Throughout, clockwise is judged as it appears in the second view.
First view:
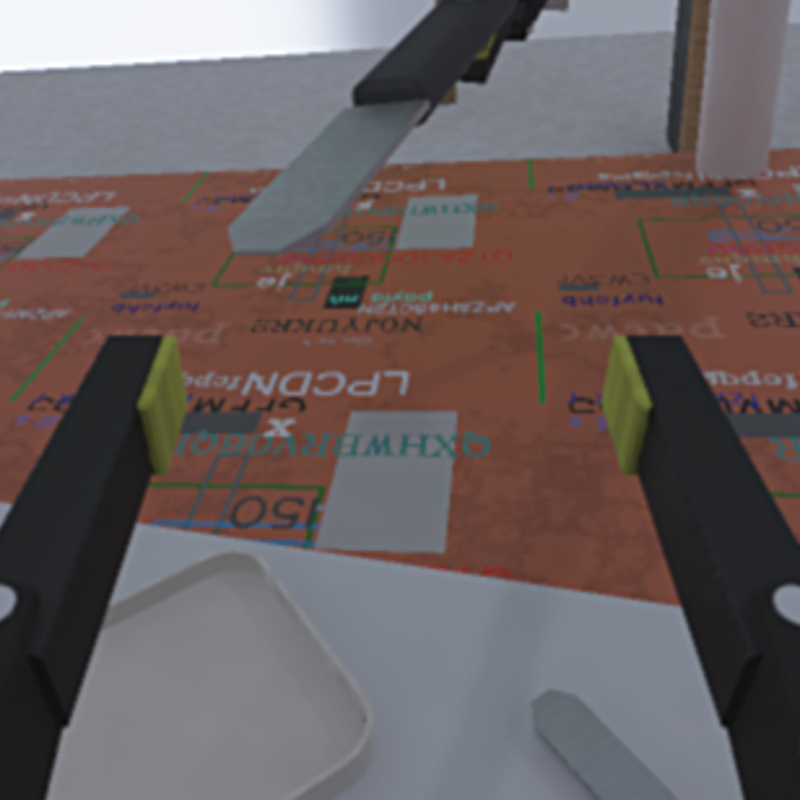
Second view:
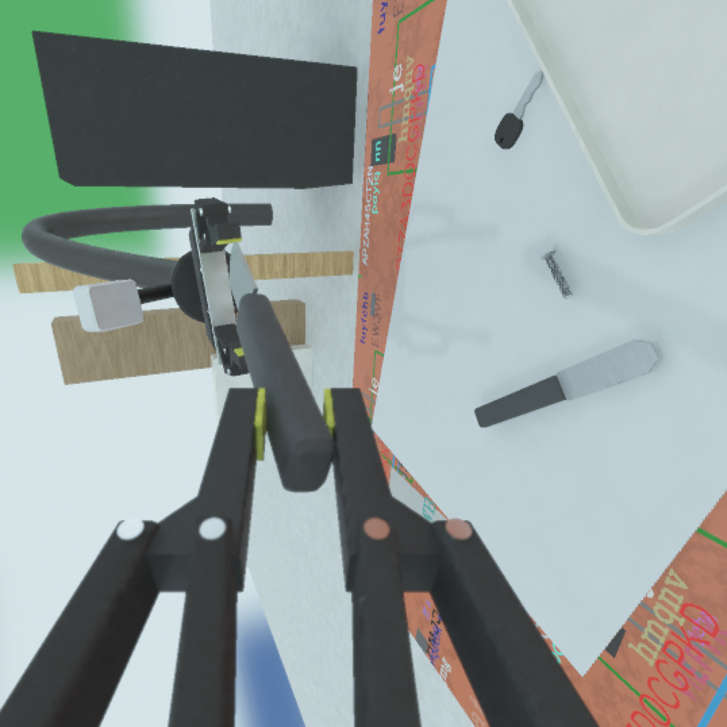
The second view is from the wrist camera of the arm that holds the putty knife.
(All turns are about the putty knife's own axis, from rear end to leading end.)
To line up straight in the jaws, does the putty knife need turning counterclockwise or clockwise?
counterclockwise
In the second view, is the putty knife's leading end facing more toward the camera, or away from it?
away
